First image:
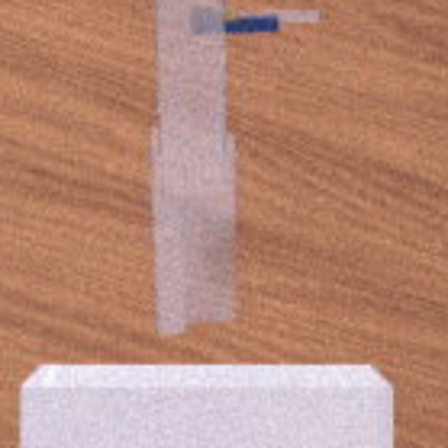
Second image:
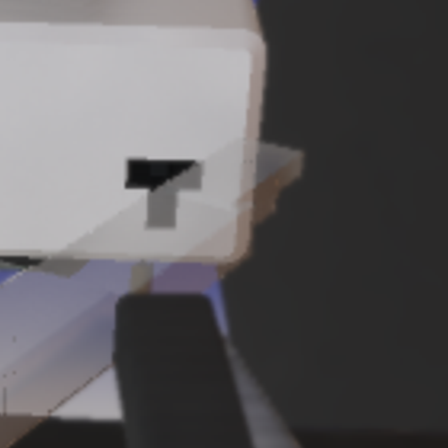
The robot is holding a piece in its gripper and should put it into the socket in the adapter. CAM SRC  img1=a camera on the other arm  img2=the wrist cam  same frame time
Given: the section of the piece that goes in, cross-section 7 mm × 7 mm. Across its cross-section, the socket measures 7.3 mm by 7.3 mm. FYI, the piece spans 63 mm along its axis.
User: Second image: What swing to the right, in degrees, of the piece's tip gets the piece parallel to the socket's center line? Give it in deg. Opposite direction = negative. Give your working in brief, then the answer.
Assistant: Tip at x=269, y=175
30 mm back along its center line: x=123, y=278
If it were straight, that would be at x=302, y=316
The difference has a component of 171.3 px to the left
At about 11.83 px/mm, that's 171.3 / 11.83 = 14.5 mm
Its rear end leans asin(14.5 / 30) = 29° that way, so its tip points to the right
Final answer: -29

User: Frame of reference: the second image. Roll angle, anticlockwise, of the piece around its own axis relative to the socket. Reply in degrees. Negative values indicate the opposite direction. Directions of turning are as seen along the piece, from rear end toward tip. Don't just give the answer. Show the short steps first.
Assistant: Across its tip, its midline runs from x=237, y=168 to x=301, y=183
Matched to the socket, that would run from x=237, y=168 to x=301, y=183
So it's rolled about 0°
Final answer: 0

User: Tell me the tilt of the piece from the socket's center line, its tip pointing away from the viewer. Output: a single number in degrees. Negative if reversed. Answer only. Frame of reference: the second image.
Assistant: 9

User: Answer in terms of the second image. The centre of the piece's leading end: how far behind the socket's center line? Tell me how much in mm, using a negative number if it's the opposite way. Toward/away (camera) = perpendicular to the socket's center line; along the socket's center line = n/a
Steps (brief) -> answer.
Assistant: The second image: tip at x=269, y=175, socket at x=162, y=194
The first image: tip at x=196, y=316, socket at x=256, y=372
Let g be the gap along the axis, d the offset away from the second image's camera, and s the offset to the right in the second image
s ≈ 11.0 mm
In the second image it looks -1.0 mm out along the axis: 0.41 g + 0.91 d - 0.07 s = -1.0
In the first image it looks 5.0 mm out along the axis: 1.0 g - 0.01 d - 0.03 s = 5.0
Solving: g = 5.3 mm, d = -2.6 mm
Final answer: -2.6
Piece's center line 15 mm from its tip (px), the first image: x=192, y=156
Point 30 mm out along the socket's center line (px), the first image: x=257, y=7
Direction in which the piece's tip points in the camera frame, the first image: [0.03, 0.83, 0.56]
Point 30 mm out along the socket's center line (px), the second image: x=174, y=331
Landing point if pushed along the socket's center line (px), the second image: x=264, y=155
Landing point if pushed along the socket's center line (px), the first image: x=196, y=375

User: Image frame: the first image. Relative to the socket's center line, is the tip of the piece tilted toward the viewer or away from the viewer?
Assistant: Away
